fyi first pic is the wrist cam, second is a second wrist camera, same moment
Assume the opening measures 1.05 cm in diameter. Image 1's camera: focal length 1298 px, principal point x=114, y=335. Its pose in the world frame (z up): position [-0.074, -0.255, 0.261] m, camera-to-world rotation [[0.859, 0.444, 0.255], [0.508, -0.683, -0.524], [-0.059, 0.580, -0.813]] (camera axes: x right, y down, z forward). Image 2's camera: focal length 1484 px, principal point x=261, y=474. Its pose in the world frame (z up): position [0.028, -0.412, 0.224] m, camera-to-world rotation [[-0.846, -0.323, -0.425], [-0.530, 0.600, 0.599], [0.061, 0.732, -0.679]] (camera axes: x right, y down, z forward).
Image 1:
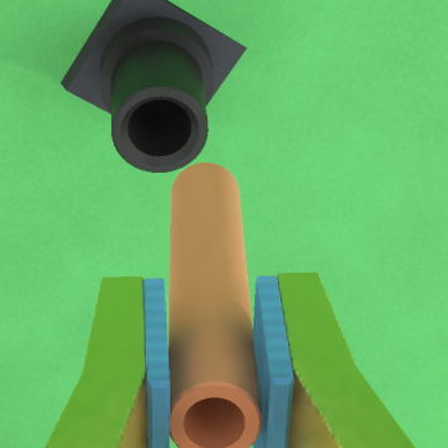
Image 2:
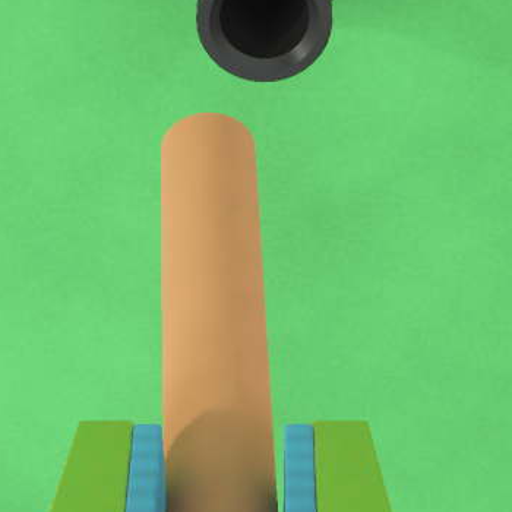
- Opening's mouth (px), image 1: x=159, y=132
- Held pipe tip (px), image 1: x=205, y=194
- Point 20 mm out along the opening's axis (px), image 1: x=163, y=196
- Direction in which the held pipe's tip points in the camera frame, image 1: [0.05, -0.48, 0.87]
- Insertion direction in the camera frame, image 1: [0.00, -0.61, 0.79]
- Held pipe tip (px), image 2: x=208, y=149
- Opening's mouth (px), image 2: x=264, y=22
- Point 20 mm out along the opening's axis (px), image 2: x=264, y=114
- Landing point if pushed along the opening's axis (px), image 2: x=213, y=40
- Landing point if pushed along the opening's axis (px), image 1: x=196, y=118
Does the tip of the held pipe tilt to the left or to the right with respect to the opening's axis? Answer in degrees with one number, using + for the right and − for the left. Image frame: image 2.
-3
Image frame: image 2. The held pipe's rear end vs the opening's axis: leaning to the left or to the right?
Right
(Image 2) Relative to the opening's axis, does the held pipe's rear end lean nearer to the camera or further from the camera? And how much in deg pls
Further, 9°
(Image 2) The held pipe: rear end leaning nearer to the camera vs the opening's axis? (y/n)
No
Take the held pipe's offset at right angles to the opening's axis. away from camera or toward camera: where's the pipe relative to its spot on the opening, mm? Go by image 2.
away from camera, 2 mm
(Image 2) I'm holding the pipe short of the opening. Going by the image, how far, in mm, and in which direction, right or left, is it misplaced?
6 mm, left
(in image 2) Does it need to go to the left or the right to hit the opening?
right
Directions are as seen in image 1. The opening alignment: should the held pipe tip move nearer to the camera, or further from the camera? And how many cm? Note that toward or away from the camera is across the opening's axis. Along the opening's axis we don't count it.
Further, 0.2 cm
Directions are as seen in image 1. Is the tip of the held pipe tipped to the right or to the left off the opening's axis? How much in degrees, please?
Right, 2°
